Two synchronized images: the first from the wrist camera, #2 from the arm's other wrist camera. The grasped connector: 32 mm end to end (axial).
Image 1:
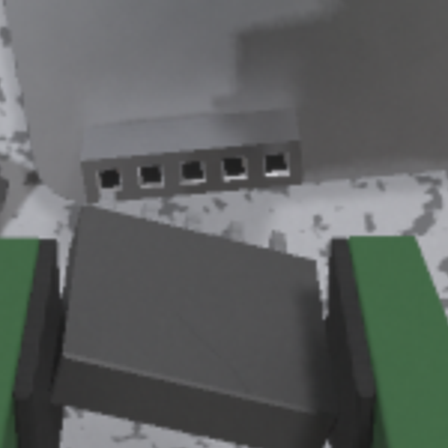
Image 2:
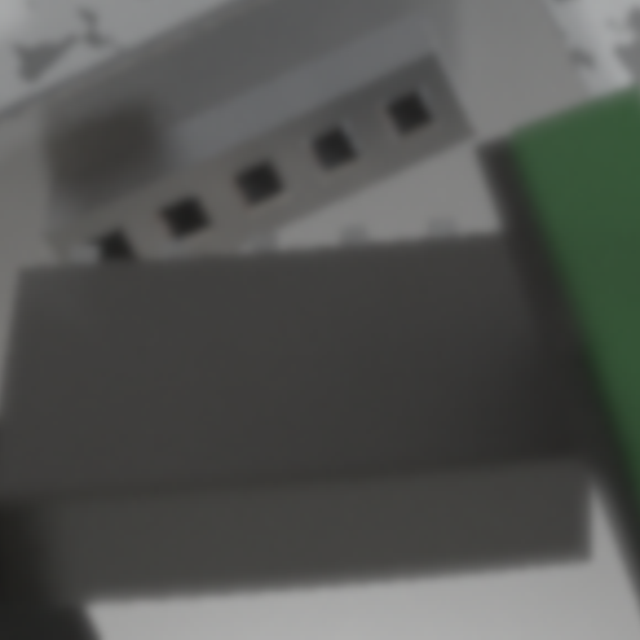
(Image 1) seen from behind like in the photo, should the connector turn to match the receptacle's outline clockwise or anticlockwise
anticlockwise

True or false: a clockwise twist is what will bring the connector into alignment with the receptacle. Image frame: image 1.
False

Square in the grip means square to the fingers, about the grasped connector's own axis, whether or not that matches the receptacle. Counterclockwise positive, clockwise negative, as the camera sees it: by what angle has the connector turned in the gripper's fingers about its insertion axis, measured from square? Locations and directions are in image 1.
-16.5°
